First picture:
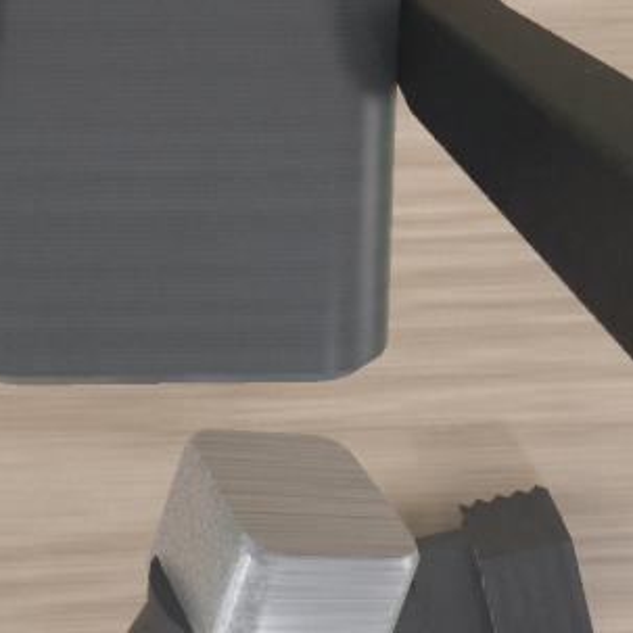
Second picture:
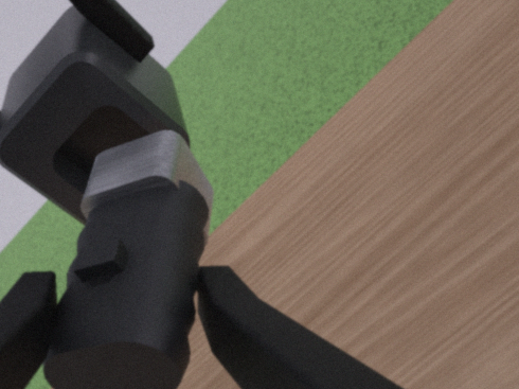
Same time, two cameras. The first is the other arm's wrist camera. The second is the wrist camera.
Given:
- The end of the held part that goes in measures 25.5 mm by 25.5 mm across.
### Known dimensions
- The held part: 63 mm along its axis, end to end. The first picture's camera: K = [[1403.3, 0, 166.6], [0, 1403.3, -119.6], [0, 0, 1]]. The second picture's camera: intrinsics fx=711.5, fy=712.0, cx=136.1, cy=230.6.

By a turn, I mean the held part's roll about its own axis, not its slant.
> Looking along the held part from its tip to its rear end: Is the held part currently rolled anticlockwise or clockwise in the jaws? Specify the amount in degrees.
Clockwise, 28°
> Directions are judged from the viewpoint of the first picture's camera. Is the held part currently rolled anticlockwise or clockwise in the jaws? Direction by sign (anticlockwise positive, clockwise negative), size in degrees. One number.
-28
